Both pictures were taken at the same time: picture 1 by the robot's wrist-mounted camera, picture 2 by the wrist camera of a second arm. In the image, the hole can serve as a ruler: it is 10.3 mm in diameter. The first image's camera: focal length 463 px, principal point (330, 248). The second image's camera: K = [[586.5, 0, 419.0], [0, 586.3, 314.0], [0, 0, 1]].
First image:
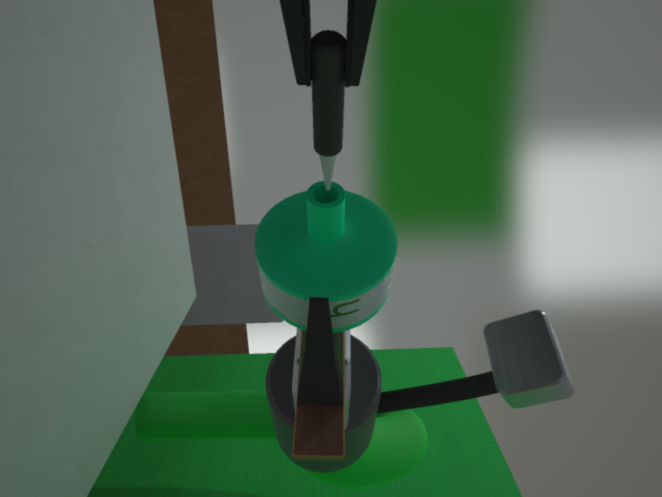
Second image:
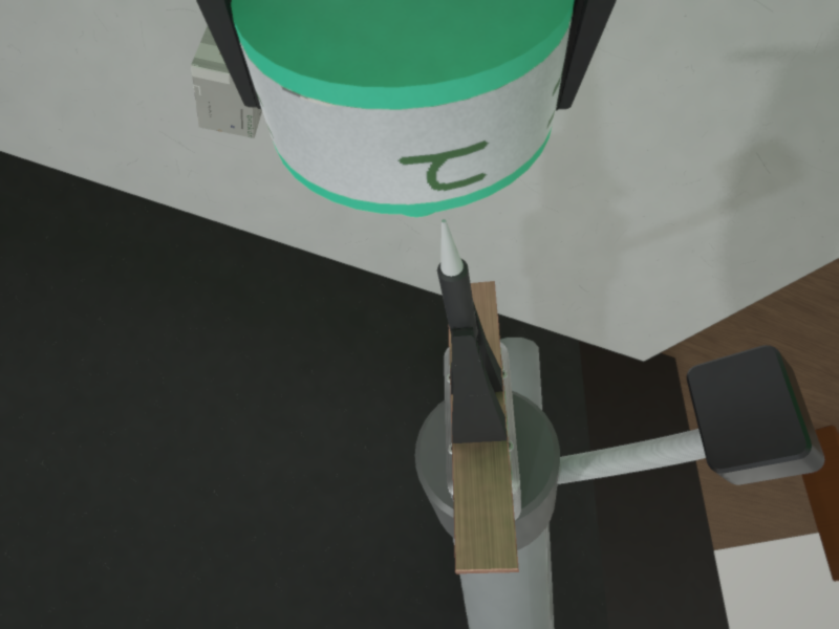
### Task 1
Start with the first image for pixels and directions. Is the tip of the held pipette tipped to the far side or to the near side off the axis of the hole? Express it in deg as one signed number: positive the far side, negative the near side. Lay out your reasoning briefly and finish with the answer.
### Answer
If it were straight, the held pipette would be seen about 47° from end-on
It's seen about 40° from end-on
Its tail end leans 47 - 40 = 7° to the near side, so its tip points to the far side
Final answer: 7
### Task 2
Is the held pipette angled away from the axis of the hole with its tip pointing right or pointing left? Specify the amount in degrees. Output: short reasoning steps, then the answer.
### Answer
Tip at (327, 189)
50 mm back along its center line: (328, 69)
If it were straight, that would be at (327, 58)
The difference has a component of 0.5 px right
At about 3.62 px/mm, that's 0.5 / 3.62 = 0.1 mm
Its tail end leans asin(0.1 / 50) = 0° that way
Final answer: 0 degrees
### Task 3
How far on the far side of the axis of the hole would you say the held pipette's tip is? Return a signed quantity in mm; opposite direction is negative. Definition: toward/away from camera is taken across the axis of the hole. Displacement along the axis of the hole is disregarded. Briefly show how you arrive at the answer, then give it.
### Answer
The first image: tip at (327, 189), hole at (325, 194)
The second image: tip at (443, 220), hole at (417, 195)
Let g be the gap along the axis, d the offset away from the first image's camera, and s the offset to the right in the first image
s ≈ 0.8 mm
In the first image it looks 1.8 mm out along the axis: 0.72 g + 0.69 d = 1.8
In the second image it looks 6.5 mm across the axis (right is positive): -1.0 d - 0.09 s = 6.5
Solving: g = 8.8 mm, d = -6.6 mm
Final answer: -6.6
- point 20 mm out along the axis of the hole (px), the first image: (325, 153)
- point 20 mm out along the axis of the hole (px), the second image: (421, 245)
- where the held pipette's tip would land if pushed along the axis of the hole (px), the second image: (443, 197)
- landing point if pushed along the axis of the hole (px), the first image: (327, 206)
